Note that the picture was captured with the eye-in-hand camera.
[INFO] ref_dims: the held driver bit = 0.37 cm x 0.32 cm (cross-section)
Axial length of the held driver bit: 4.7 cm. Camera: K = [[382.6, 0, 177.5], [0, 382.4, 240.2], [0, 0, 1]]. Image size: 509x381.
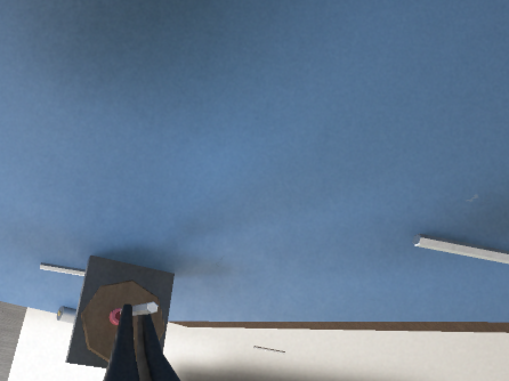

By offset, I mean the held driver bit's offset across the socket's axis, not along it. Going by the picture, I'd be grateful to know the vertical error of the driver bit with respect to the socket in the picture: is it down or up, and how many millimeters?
Up, 1.0 mm
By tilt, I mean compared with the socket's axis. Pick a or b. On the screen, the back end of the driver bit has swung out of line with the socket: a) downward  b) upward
a
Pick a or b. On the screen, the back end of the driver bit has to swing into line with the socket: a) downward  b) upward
b
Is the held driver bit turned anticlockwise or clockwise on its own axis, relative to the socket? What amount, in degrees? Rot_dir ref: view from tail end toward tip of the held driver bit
Unclear from this view: somewhere between 4.0° clockwise and 28.0° anticlockwise. A closer look or another angle would help.
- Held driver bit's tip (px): [123, 311]
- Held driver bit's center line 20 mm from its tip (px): [133, 310]
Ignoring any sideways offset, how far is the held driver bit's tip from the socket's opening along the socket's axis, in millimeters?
Hard to tell from nearly end-on: roughly 3 to 21 mm. A side view would help.
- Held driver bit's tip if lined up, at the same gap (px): [122, 314]
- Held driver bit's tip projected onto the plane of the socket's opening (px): [120, 313]
